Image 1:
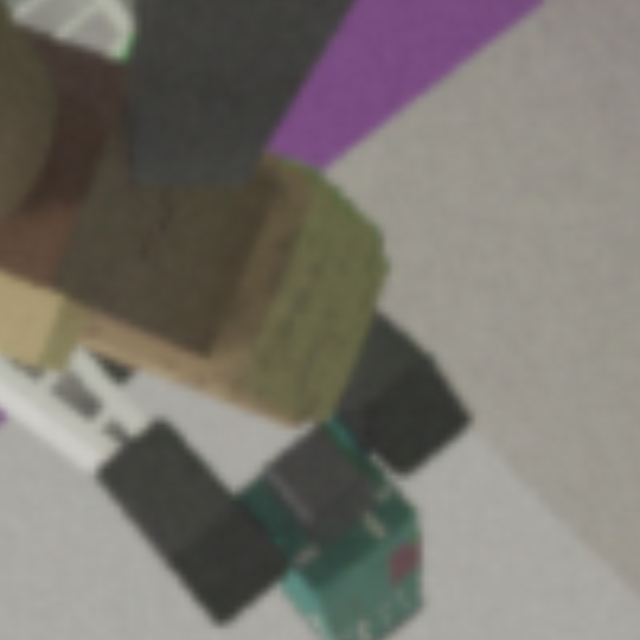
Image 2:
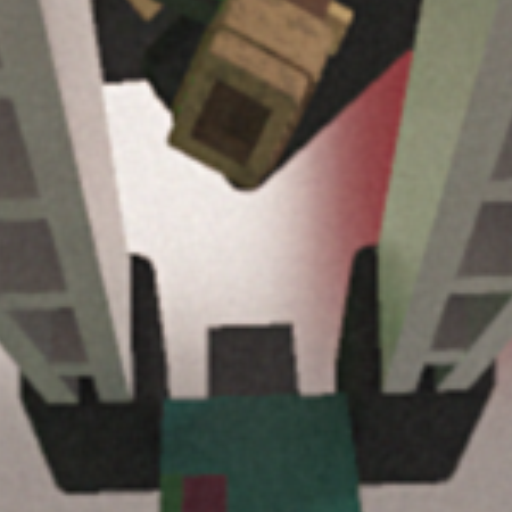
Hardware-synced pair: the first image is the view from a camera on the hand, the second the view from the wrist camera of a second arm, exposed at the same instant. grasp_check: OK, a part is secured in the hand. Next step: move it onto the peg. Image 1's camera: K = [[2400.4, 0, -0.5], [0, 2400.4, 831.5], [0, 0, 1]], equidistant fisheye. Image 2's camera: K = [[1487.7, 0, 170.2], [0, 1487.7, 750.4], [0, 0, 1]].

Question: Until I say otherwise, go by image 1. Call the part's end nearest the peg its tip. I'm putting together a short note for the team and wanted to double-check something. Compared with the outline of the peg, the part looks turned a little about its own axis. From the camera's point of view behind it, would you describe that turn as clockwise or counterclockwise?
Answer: Counterclockwise
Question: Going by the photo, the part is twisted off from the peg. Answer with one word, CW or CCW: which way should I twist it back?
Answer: CW
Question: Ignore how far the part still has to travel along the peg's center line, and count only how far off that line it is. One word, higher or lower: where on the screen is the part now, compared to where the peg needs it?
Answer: higher
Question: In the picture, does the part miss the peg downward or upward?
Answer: It misses upward in the picture.
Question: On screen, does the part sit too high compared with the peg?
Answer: Yes
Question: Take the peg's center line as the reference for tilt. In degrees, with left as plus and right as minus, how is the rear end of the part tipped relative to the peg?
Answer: +8°
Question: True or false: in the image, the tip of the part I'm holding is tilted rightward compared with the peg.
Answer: True
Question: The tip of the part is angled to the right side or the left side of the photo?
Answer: It is angled to the right side.
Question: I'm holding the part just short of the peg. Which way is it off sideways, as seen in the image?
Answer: Right.
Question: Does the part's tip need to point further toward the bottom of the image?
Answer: Yes
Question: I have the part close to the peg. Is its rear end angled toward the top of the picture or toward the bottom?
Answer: Bottom
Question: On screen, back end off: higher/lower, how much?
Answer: Lower, 6°
